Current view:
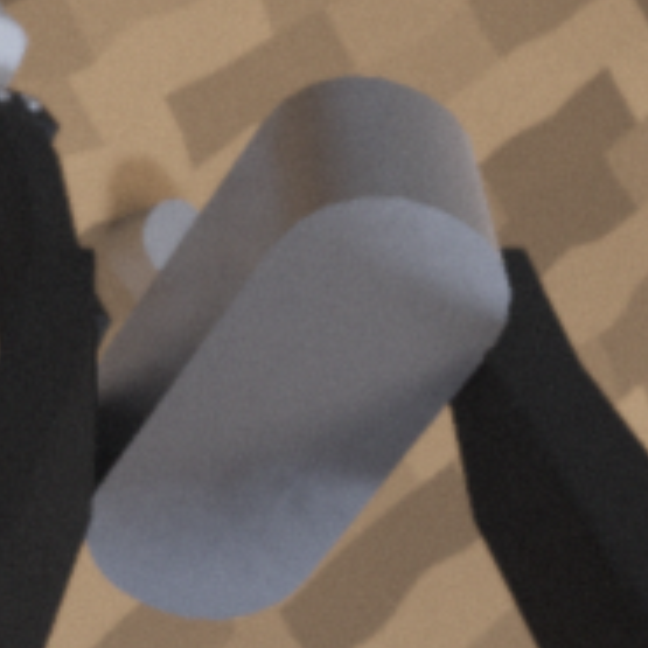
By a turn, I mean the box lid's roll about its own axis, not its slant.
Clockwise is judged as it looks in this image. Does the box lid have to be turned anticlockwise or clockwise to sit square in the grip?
anticlockwise
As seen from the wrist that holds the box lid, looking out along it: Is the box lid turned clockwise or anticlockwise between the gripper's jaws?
clockwise
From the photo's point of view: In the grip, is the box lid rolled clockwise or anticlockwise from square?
clockwise
